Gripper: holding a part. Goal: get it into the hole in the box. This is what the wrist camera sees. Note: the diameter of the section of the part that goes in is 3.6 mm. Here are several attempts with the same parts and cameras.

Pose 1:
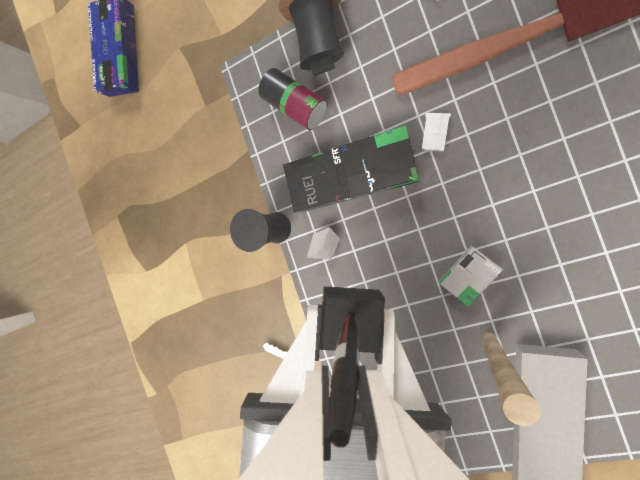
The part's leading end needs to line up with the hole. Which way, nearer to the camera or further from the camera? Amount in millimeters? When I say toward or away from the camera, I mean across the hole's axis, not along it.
0.1 mm further
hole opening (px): (350, 316)
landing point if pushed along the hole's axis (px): (350, 316)

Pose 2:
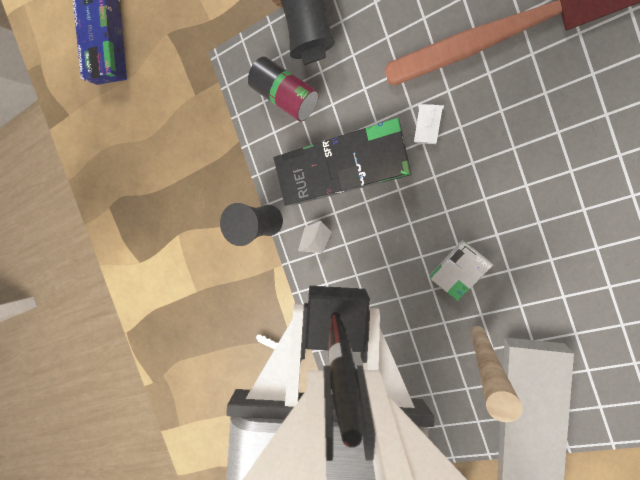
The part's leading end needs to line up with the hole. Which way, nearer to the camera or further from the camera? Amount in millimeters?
0.0 mm
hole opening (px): (335, 316)
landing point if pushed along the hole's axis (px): (335, 316)

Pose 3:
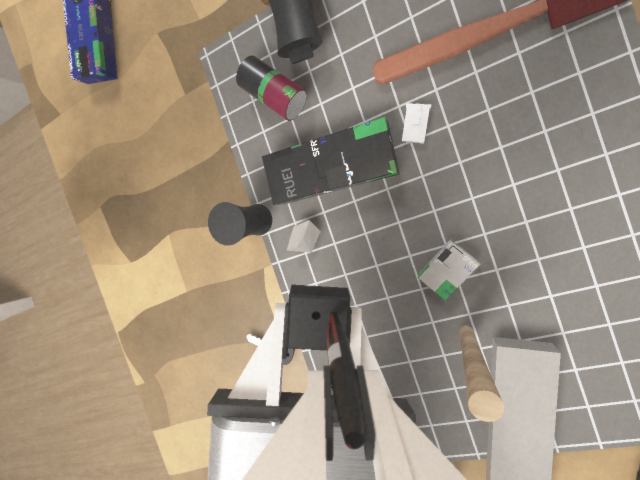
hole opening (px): (316, 315)
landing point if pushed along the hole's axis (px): (333, 315)

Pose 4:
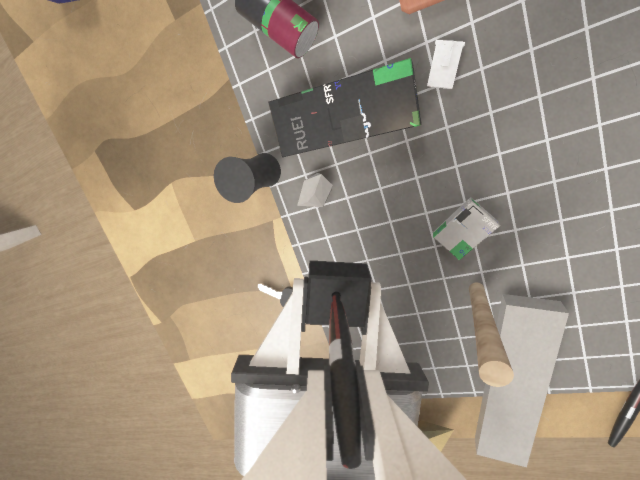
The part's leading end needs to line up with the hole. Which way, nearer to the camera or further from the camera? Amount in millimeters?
0.1 mm further
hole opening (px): (336, 295)
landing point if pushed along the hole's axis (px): (336, 295)

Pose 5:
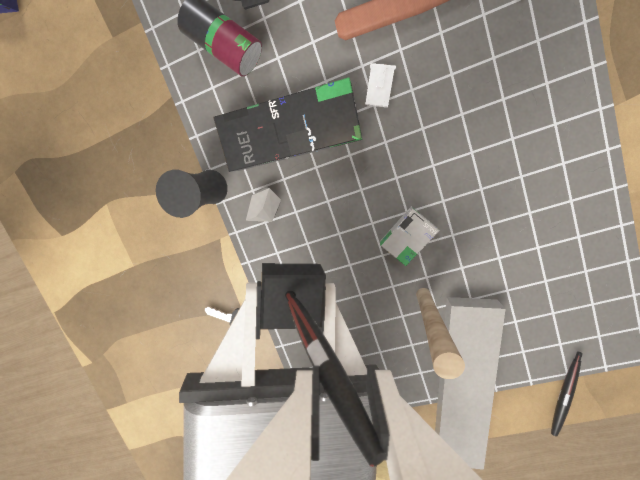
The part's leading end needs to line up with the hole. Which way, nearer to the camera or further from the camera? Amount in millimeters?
1.9 mm further
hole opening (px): (291, 295)
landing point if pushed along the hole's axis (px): (288, 291)
